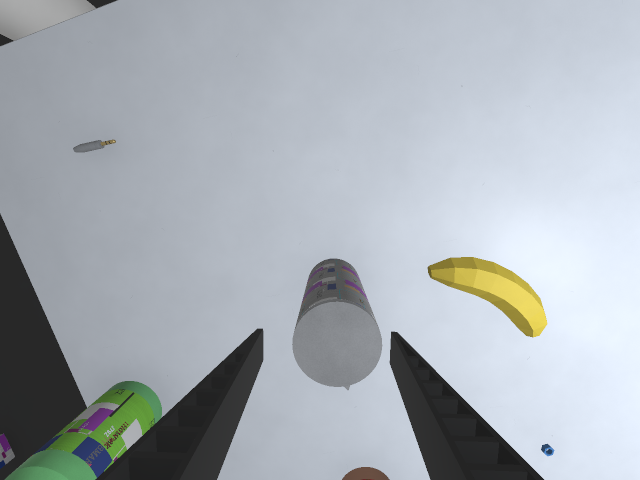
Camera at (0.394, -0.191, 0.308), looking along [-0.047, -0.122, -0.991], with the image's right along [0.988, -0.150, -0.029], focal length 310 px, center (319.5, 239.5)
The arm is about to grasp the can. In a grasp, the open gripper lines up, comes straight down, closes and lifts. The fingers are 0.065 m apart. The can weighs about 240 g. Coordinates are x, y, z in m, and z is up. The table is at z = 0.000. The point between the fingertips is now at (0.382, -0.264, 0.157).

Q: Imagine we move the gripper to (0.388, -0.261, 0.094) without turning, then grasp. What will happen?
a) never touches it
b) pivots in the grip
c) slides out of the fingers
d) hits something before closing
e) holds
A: e
